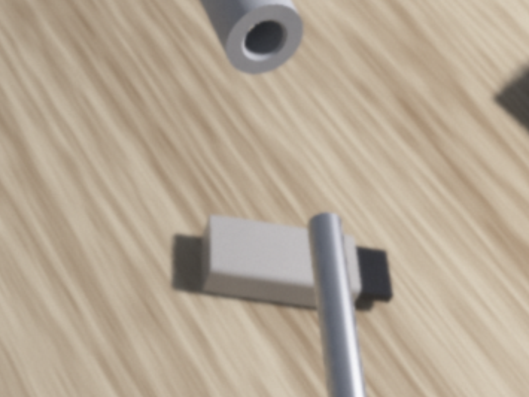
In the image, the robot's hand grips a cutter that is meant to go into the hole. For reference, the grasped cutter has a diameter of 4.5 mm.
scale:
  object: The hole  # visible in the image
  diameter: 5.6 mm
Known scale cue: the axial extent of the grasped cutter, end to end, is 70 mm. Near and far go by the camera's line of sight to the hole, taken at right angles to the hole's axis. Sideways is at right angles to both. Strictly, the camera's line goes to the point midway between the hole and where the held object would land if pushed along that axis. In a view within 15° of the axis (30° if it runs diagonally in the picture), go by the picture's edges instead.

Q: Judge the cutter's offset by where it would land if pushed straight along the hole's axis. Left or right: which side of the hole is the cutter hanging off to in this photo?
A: left

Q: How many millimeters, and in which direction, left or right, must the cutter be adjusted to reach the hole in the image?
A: 3.8 mm, right

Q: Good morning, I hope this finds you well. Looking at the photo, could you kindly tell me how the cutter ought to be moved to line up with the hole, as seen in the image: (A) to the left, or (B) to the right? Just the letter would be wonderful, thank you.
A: B

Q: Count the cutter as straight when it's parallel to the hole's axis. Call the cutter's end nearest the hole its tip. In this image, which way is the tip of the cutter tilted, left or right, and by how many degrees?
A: Right, 14 degrees

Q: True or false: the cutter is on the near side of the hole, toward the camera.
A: False

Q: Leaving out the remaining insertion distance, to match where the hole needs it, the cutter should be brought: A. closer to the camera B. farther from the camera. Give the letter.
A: A

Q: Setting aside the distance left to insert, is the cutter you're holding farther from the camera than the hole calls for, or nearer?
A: Farther
